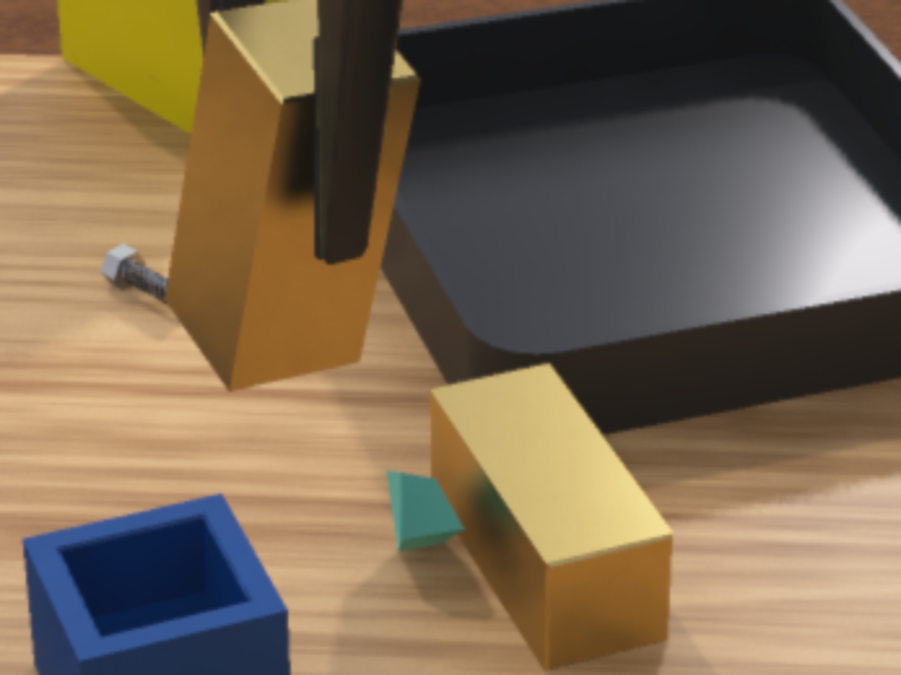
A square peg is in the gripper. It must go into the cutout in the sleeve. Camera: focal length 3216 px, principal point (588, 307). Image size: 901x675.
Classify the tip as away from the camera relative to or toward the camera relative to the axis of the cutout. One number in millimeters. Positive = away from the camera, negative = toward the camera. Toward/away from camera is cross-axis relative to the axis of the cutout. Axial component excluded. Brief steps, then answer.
Tip at (261, 333), cutout at (153, 573)
Gap along the axis ≈ 44.2 mm
Pushed straight in, it lands at (270, 547)
Its miss has a component of 18.6 px away from the camera
Scale that way ≈ 3.5 px/mm
Offset = 18.6 / 3.5 = 5.3 mm
Final answer: 5.3

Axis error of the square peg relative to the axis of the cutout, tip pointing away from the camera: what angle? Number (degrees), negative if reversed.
7

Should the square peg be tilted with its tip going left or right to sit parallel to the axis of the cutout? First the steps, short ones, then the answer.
Tip at (261, 333)
50 mm back along its center line: (306, 91)
If it were straight, that would be at (249, 67)
The difference has a component of 54.9 px right
At about 6.4 px/mm, that's 54.9 / 6.4 = 8.6 mm
Its upper end leans asin(8.6 / 50) = 10° that way, so its tip points left
Final answer: right

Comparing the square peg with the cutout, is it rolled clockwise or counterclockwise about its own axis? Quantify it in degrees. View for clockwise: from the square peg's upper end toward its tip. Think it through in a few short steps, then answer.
Across its tip, its midline runs from (199, 347) to (322, 320)
Matched to the cutout, that would run from (195, 340) to (326, 327)
So it's rolled about 9° counterclockwise
Final answer: 9 deg counterclockwise

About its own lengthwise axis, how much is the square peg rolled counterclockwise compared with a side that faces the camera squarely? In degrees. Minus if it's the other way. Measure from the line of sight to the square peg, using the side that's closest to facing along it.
34

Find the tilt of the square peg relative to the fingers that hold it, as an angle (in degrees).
15

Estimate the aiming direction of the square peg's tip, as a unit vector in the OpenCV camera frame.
[-0.20, 0.76, 0.61]

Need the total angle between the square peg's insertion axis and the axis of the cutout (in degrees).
12
